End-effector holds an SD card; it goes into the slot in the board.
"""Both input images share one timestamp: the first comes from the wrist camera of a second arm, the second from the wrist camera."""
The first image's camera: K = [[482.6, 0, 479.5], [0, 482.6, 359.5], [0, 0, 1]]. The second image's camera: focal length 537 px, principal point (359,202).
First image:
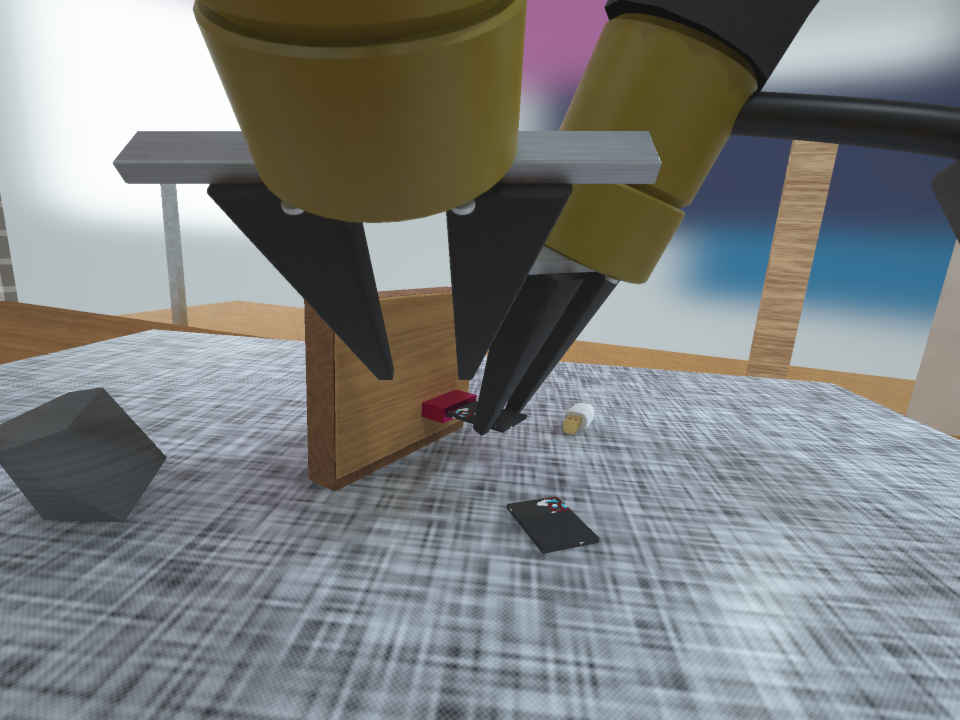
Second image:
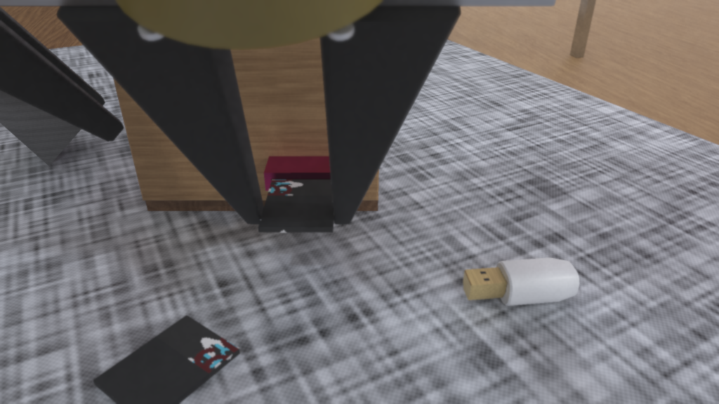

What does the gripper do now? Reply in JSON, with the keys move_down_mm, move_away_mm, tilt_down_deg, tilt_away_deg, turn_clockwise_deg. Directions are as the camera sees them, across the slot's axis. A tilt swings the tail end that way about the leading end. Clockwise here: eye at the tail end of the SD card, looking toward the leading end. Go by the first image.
{"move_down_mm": 0.1, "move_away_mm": 0.0, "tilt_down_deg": 0, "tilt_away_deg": 0, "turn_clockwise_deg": 0}
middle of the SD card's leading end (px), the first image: (461,408)
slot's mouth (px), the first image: (460,408)
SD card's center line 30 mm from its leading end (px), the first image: (511,422)
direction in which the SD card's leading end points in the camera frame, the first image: [-0.84, -0.18, 0.51]
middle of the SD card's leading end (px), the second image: (304,181)
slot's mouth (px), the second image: (304,181)
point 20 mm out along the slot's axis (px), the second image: (299,210)
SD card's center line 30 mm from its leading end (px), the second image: (296,226)
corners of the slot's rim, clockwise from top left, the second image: (271,178), (337,178), (337,184), (271,184)
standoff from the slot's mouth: 0.2 mm
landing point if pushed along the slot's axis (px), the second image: (304,181)
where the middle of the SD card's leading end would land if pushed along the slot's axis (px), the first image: (460,408)
